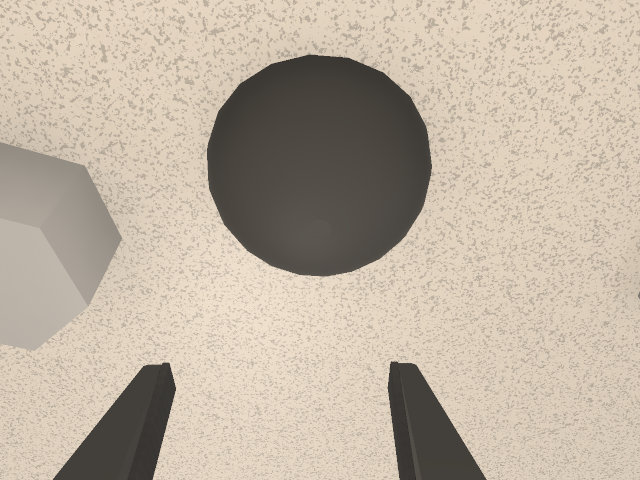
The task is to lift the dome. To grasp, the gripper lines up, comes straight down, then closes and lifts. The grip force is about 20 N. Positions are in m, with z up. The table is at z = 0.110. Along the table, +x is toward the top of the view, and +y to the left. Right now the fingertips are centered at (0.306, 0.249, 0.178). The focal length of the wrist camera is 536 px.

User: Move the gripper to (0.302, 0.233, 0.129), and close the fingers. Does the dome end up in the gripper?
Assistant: No

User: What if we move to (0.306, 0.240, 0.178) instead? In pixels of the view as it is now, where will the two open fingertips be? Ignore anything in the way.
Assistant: (210, 374) and (425, 373)

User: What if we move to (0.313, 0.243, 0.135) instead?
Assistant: (219, 251) and (396, 250)
